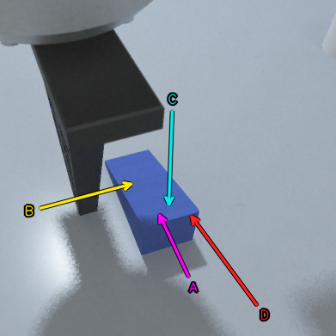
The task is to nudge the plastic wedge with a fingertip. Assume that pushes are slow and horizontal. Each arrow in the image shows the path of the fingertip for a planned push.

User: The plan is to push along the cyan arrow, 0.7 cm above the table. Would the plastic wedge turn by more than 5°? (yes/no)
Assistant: no
